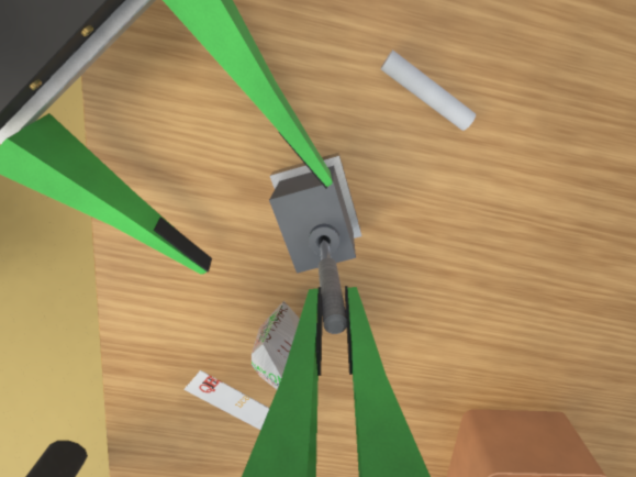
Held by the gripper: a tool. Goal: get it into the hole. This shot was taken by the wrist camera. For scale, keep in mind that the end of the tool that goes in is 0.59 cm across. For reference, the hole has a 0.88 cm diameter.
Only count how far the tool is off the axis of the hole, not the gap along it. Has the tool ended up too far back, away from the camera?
No
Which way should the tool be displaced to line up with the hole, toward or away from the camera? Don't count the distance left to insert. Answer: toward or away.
away
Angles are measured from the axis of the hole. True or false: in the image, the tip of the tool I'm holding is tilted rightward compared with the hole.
False
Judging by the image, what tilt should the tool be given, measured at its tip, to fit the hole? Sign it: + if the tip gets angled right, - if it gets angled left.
5°
